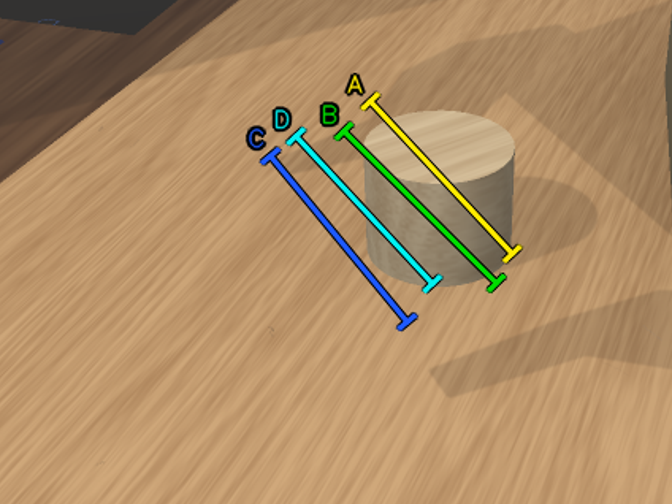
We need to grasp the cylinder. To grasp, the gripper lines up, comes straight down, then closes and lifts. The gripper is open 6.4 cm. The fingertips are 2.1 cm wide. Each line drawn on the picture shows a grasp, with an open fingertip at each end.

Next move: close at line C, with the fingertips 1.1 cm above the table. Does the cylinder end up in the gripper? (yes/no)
no
